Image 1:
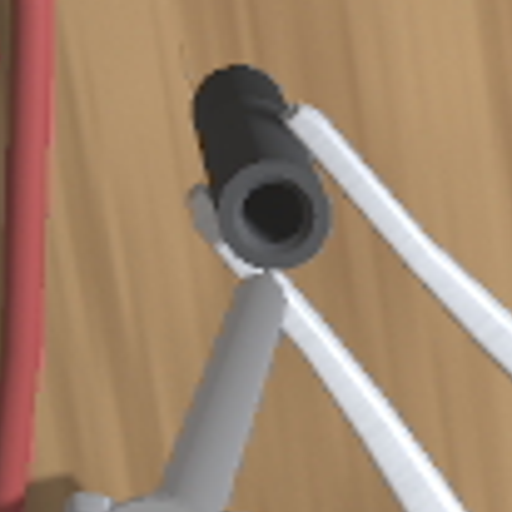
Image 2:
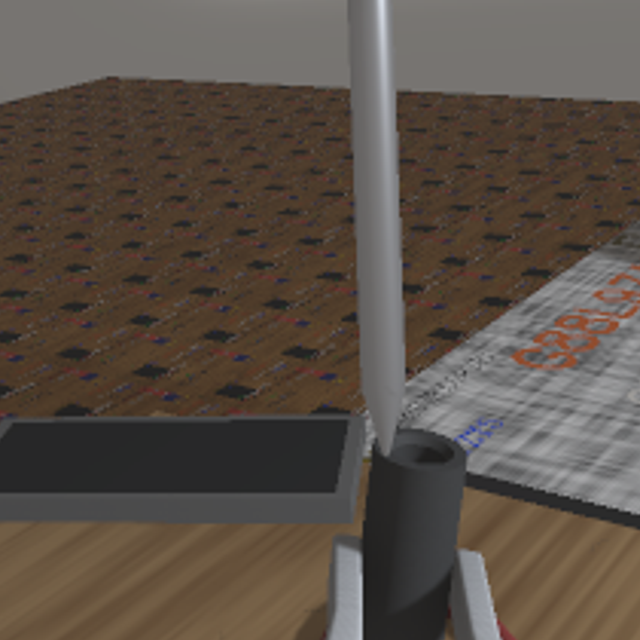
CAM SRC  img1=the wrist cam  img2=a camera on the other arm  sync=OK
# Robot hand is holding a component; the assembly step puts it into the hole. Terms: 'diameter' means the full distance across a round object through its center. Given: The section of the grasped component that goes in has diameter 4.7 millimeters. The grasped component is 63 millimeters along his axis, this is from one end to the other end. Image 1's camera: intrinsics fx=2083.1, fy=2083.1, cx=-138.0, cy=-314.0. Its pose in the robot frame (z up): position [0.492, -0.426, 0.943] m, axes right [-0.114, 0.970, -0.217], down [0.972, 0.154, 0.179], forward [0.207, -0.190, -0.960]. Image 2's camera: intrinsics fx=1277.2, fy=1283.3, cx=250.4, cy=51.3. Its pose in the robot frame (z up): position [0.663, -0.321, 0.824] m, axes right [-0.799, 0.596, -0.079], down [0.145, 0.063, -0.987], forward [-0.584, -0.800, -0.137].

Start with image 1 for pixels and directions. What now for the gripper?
Tilt the component's back end 11° right and 5° to the far side, pivoting on its tip. Shift the component 2.1 mm right and 5.0 mm to the near side. Then push it straight in.
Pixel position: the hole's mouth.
[273, 215]
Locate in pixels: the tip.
[268, 275]
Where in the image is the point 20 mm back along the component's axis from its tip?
[242, 350]
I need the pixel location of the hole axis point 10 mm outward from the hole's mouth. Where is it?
[285, 251]
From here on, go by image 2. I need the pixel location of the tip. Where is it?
[385, 454]
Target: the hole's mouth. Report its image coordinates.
[420, 448]
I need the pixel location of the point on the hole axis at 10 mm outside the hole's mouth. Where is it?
[431, 360]
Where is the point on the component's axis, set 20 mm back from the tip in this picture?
[379, 263]
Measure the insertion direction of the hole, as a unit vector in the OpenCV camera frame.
[-0.10, 0.99, 0.14]
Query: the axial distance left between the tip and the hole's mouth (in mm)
0.6
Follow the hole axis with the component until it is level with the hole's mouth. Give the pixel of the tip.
[385, 459]
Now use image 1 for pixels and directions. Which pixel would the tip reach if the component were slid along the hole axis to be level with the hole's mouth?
[268, 273]
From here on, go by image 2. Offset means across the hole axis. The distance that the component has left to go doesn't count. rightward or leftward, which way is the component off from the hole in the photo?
leftward
